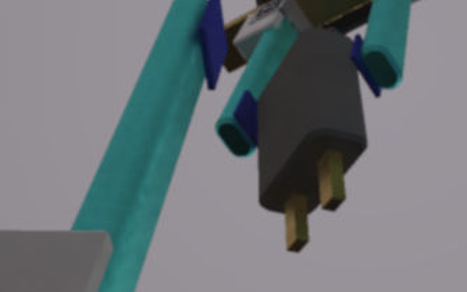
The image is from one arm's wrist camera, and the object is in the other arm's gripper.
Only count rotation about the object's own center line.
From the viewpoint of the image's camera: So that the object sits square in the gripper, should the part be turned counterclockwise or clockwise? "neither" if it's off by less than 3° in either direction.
Clockwise
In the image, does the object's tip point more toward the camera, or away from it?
Toward
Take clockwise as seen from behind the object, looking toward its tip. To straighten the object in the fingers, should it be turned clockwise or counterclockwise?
Counterclockwise
